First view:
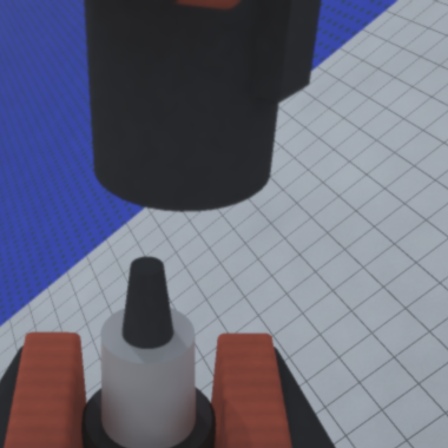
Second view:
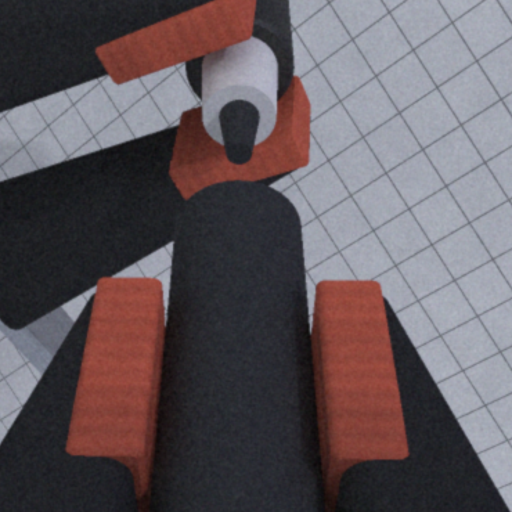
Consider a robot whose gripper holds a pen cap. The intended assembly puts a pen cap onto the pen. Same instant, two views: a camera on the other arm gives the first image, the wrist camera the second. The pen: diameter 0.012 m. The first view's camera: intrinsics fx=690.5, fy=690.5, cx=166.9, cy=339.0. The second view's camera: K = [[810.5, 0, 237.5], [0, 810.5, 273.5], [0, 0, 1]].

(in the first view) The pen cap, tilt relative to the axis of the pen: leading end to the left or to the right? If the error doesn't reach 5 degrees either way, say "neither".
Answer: neither

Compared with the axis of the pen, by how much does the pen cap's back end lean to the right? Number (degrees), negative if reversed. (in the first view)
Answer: 0.2

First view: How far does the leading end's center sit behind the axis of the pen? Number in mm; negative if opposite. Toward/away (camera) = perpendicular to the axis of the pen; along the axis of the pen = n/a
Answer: -1

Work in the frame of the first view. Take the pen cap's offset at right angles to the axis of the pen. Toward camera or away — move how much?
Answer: 1 mm away from the camera.

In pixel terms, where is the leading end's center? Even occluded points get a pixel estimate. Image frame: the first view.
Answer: [182, 170]

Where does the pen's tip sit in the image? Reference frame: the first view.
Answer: [147, 265]

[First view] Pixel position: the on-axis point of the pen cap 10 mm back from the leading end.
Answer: [185, 60]

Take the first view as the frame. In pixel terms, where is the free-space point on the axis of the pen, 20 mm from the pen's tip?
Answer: [145, 74]

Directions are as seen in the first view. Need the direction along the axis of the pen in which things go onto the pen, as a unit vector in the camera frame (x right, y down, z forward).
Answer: [-0.01, 0.77, 0.64]

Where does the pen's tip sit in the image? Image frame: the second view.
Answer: [239, 153]

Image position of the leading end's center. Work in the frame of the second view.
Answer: [238, 229]

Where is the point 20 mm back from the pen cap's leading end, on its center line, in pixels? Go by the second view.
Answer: [237, 345]

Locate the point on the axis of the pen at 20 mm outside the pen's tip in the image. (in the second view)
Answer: [238, 251]

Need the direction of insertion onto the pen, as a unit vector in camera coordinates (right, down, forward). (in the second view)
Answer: [0.01, -0.69, 0.72]

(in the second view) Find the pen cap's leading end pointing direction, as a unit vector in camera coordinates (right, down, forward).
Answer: [0.00, -0.69, 0.72]

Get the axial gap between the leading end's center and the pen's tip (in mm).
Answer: 12

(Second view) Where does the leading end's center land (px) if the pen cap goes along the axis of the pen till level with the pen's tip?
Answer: [238, 175]

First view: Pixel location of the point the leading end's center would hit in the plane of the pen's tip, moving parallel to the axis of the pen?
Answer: [179, 273]
